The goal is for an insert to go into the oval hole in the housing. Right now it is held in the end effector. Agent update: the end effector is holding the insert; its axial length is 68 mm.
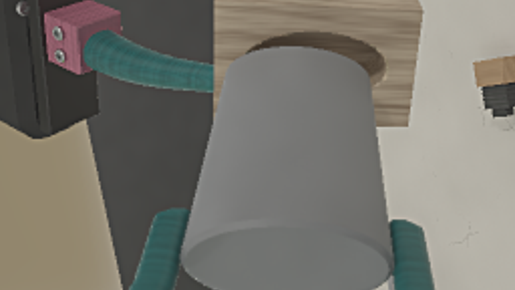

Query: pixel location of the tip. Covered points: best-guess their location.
(298, 78)
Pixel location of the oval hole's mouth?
(315, 67)
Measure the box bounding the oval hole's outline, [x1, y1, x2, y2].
[244, 33, 386, 99]
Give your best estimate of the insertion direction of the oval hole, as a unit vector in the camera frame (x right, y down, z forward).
[-0.06, -0.44, 0.90]
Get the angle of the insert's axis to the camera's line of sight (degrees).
26 deg
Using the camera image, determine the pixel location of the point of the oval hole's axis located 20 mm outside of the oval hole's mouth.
(320, 106)
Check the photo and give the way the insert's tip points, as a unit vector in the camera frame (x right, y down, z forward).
[-0.01, -0.44, 0.90]
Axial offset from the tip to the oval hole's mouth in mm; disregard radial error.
3.3 mm
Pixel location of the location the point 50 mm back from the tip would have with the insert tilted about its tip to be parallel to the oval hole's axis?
(305, 200)
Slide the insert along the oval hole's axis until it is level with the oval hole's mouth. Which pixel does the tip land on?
(297, 72)
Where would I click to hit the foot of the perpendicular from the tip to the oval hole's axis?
(316, 73)
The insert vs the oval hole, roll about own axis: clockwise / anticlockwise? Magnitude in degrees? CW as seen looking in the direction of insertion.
0 deg
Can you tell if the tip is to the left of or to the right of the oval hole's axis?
left
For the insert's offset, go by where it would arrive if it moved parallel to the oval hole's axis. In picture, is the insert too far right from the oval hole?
No
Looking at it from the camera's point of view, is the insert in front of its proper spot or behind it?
behind
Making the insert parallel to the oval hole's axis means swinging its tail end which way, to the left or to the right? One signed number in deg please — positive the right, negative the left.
3
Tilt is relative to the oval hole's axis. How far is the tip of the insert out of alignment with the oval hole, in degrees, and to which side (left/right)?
3 degrees, right
